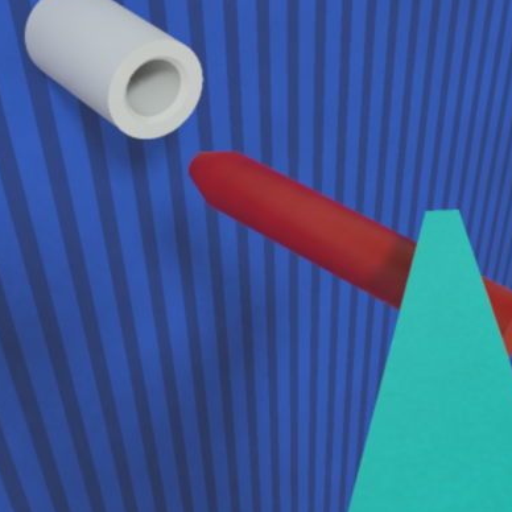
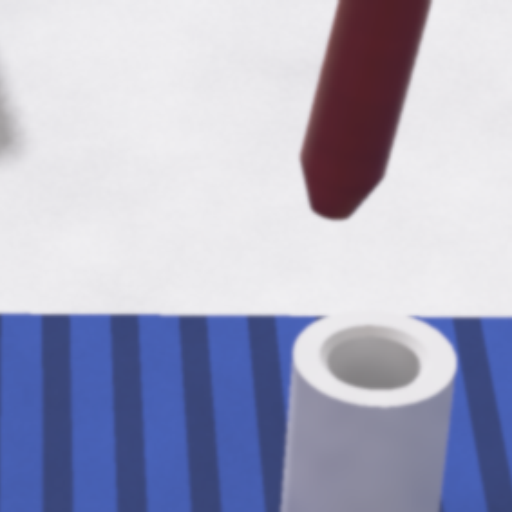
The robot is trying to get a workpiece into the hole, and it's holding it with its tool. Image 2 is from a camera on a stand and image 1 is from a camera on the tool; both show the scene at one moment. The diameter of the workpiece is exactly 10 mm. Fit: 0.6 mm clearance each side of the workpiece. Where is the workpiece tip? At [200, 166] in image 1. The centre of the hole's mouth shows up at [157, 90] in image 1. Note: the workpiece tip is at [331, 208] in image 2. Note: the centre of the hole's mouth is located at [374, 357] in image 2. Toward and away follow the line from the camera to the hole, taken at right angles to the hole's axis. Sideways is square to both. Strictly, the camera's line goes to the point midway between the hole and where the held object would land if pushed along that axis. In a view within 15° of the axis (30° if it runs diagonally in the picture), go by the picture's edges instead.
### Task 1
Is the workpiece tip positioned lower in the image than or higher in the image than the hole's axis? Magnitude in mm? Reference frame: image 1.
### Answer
lower, 6.4 mm

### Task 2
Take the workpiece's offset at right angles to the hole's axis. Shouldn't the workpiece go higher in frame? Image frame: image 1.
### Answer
Yes

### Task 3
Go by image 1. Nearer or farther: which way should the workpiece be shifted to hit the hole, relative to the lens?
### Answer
Farther

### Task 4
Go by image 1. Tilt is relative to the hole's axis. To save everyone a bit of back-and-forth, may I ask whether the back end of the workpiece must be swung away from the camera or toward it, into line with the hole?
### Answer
Toward

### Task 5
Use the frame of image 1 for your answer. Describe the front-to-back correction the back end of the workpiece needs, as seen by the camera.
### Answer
Leaning toward the camera

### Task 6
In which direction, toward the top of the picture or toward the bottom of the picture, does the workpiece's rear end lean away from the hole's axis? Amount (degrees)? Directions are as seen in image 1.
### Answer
up, 6 degrees

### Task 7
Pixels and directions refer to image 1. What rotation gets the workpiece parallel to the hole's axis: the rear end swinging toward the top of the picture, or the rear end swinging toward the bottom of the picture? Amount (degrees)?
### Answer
down, 6 degrees
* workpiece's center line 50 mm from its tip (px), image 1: [454, 301]
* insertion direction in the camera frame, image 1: [-0.74, -0.47, 0.48]
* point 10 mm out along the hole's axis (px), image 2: [381, 288]
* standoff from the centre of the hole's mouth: 22.4 mm
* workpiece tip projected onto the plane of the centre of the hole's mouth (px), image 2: [318, 365]
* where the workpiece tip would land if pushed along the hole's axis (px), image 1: [124, 110]
